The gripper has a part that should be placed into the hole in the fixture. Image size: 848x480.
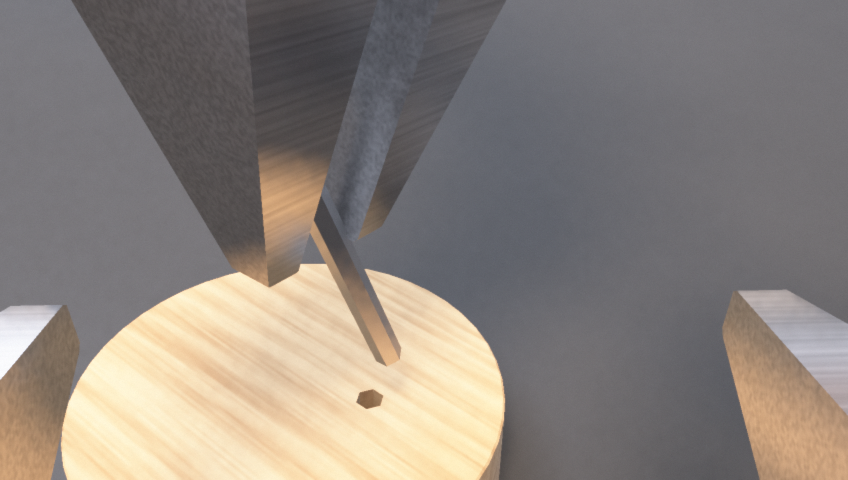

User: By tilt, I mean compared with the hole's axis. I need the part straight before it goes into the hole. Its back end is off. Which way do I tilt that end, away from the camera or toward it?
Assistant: Away from the camera.

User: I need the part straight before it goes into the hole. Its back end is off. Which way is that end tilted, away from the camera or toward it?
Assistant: Toward the camera.

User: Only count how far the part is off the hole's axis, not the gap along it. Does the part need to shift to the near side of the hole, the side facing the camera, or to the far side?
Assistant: far

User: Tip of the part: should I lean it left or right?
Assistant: Left.

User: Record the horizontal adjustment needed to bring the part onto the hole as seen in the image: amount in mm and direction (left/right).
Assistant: 3.7 mm left

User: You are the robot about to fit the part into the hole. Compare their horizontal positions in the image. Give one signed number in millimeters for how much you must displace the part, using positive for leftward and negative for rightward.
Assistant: +3.7 mm

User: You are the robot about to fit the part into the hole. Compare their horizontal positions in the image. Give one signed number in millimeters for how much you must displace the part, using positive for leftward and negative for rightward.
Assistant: +3.7 mm
